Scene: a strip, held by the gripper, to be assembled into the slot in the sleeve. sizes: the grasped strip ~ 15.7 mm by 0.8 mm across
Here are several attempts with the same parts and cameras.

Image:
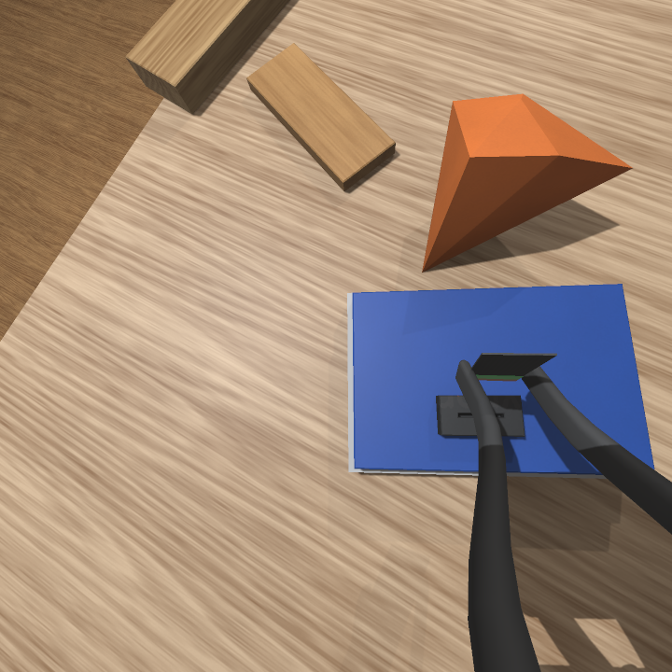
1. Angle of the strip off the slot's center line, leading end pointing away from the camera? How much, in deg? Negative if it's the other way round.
+7
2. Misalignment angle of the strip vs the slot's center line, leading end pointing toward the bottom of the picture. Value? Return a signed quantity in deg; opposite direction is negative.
+5
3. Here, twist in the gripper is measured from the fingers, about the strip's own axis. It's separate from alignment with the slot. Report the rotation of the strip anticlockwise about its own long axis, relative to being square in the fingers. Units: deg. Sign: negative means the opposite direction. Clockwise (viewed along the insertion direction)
-4
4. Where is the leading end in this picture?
(489, 379)
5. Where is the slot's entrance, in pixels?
(481, 415)
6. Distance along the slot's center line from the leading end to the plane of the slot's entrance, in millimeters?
17.0 mm

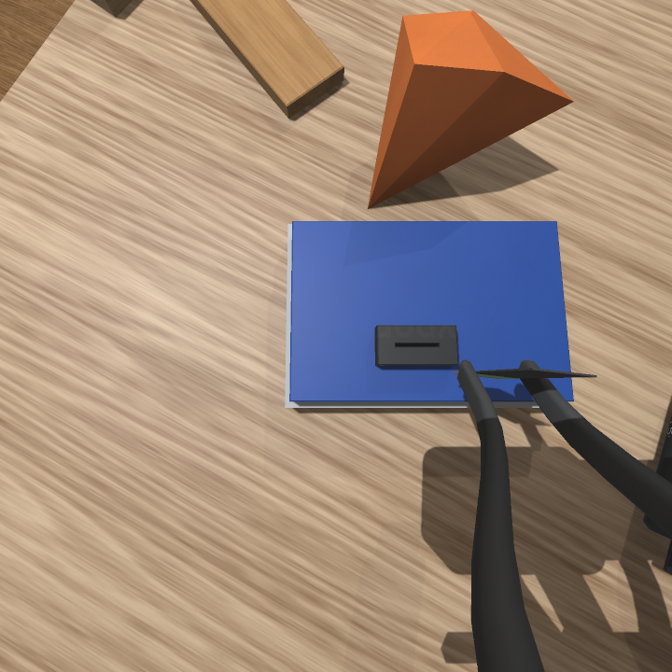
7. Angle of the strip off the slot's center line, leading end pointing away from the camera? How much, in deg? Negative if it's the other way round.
-6
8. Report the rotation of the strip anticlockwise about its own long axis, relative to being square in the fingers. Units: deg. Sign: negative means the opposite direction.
-6
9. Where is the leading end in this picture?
(476, 375)
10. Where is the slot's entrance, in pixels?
(417, 345)
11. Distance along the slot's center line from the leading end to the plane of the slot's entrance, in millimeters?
10.5 mm

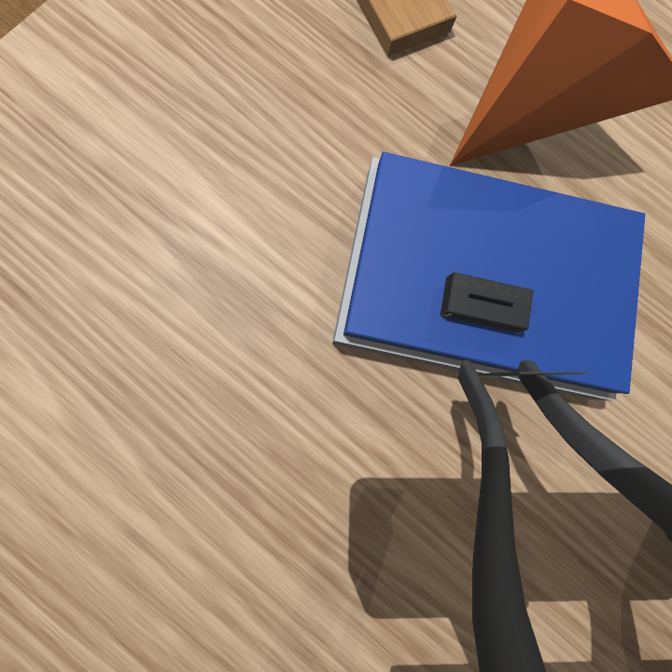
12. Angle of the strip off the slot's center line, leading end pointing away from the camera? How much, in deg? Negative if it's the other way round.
+3
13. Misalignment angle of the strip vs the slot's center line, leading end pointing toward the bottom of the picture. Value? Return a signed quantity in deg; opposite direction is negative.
+1
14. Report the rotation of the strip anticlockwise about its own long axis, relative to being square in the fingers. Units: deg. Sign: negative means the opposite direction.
0
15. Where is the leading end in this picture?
(480, 375)
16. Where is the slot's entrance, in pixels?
(491, 300)
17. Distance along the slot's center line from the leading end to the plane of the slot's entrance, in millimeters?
2.8 mm

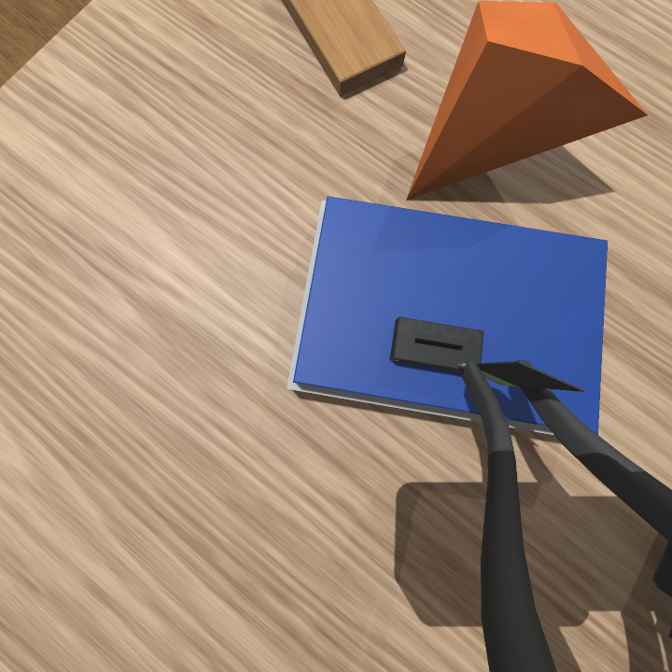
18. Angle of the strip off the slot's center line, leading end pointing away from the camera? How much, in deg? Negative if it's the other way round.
+1
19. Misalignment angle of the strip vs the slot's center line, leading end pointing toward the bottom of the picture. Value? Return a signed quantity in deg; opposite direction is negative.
-2
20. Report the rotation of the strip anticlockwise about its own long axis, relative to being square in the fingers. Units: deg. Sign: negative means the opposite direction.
-24
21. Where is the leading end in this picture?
(479, 374)
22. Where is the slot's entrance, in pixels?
(439, 344)
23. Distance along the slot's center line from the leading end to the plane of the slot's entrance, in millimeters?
0.8 mm

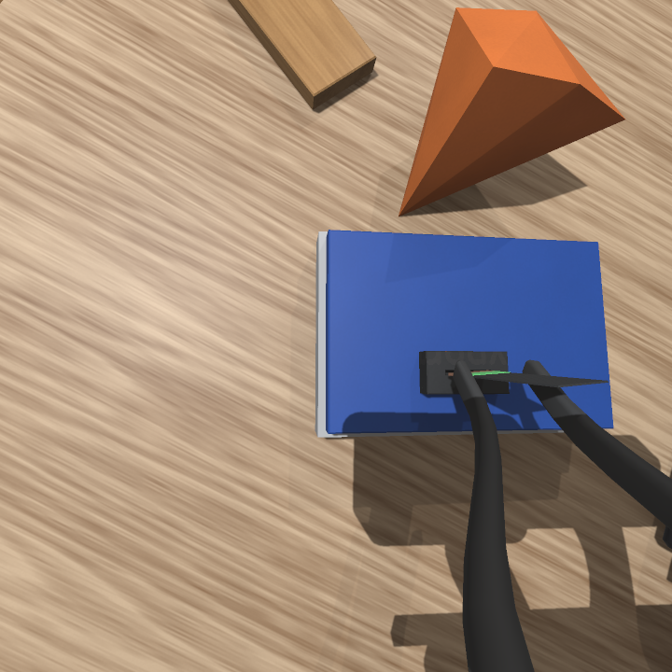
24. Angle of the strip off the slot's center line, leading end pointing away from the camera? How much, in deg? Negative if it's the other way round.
-11
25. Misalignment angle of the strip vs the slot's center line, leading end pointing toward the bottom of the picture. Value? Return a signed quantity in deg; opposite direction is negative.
-3
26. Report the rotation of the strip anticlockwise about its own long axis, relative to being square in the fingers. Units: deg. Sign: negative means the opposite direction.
+2
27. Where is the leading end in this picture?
(468, 372)
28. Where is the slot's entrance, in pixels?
(468, 372)
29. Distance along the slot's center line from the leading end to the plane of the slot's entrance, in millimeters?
3.2 mm
